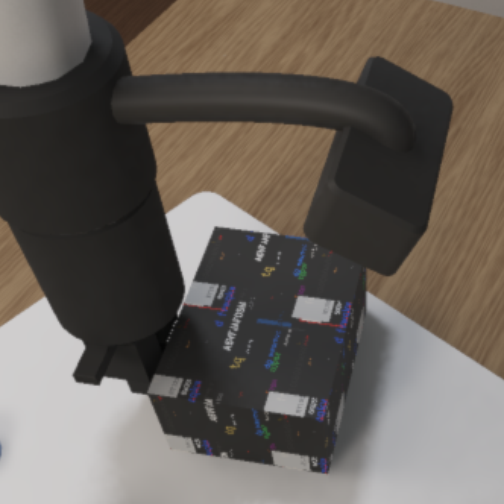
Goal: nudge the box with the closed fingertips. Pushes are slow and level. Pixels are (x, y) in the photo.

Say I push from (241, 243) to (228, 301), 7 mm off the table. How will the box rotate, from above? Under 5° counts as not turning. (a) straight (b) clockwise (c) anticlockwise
c
